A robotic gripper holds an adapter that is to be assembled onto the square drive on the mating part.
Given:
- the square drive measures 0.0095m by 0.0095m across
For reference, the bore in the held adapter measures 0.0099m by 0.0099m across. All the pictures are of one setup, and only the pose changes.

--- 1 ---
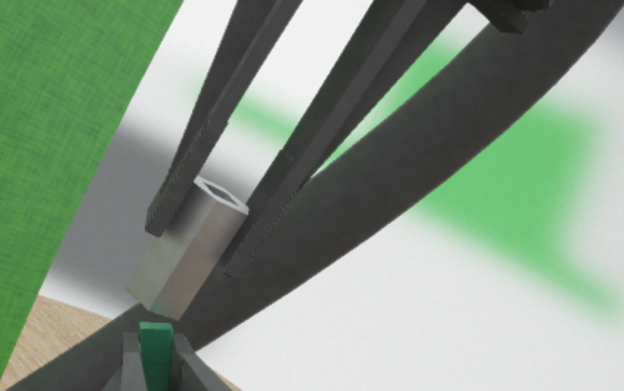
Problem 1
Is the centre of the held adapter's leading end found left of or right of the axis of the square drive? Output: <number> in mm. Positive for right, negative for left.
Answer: -0.6
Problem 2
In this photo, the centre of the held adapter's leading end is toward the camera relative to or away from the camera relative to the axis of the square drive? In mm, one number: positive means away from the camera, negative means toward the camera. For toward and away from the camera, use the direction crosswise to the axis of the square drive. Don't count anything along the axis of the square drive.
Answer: 12.2
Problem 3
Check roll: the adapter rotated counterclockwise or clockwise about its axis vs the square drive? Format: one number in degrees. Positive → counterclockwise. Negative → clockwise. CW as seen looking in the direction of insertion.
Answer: 19

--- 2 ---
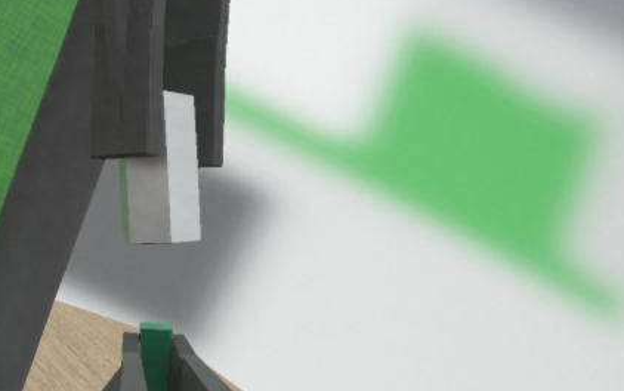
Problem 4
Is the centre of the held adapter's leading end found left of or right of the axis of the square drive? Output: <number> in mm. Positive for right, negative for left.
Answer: 0.2
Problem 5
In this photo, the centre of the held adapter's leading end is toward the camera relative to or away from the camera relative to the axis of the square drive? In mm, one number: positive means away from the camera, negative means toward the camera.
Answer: -8.8

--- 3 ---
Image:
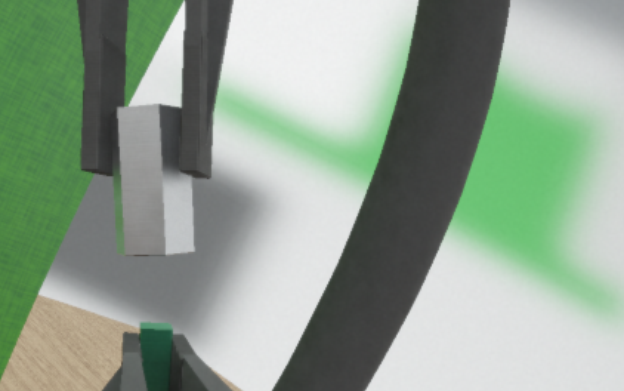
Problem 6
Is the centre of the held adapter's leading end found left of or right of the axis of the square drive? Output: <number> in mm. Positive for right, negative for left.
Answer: -1.3
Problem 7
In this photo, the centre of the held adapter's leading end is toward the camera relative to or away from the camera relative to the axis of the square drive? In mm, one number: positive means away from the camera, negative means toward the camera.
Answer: -7.6
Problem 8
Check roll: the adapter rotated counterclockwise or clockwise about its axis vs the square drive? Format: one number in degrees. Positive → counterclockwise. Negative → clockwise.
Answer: -18

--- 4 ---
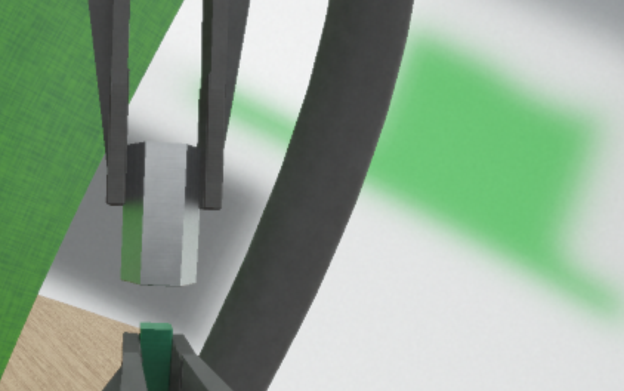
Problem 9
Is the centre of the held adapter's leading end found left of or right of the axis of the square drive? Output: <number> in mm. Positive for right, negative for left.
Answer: 0.0
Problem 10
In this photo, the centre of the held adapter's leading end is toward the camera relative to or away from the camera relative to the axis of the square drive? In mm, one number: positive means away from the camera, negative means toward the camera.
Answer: 0.0
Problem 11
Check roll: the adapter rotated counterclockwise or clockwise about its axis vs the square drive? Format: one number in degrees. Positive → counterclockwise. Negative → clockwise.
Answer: 0

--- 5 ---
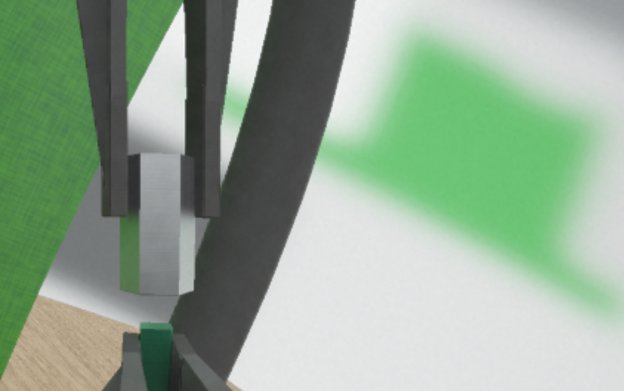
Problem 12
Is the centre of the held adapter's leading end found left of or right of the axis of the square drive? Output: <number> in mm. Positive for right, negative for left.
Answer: -0.3
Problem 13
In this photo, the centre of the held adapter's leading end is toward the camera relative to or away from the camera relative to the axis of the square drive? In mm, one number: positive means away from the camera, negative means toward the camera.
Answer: 2.2
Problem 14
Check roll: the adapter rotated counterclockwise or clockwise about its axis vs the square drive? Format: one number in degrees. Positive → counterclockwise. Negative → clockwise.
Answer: 1

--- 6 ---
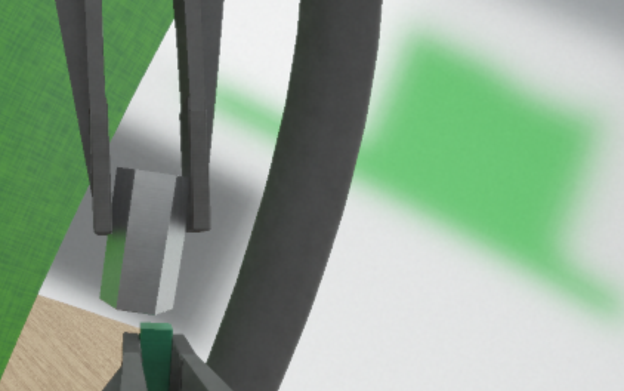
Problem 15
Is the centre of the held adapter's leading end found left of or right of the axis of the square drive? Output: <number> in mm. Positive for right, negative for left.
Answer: -6.3
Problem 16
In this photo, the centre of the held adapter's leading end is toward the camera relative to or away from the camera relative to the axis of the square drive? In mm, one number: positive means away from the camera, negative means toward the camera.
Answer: 2.1
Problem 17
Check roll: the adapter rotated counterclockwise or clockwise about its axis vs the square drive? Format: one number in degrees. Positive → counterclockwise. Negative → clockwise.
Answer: -1

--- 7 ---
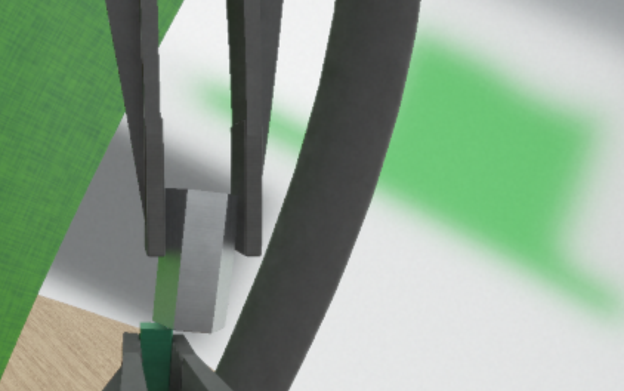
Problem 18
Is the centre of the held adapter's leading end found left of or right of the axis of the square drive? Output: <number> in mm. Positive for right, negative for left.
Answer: 9.7
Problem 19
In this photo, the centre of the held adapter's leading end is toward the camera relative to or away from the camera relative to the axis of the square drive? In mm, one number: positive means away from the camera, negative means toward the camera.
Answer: 1.5
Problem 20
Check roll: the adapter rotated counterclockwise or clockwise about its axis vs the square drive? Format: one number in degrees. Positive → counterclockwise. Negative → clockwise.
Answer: 0

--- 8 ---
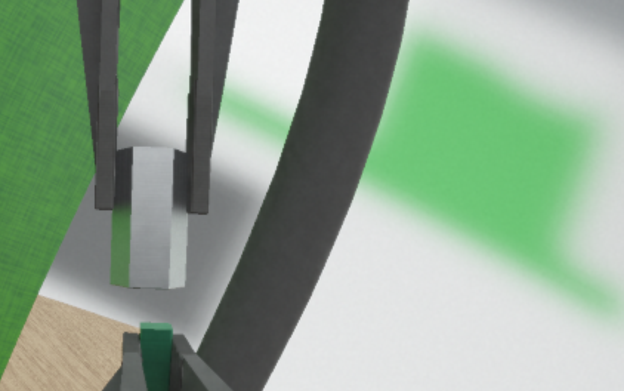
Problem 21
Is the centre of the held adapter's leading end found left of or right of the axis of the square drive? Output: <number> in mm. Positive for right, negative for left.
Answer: -3.1
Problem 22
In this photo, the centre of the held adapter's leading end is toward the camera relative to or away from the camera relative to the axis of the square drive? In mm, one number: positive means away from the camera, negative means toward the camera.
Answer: 1.1
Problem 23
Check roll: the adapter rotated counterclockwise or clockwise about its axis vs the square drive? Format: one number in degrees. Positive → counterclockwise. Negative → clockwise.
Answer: 0
